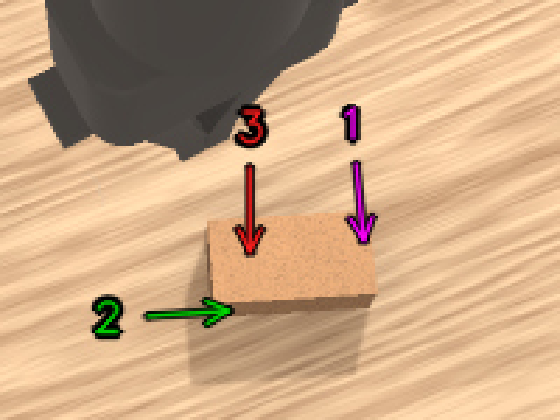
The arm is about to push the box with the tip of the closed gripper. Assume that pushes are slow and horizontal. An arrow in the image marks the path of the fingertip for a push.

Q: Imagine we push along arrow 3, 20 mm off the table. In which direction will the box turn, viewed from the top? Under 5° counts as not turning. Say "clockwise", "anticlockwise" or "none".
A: anticlockwise
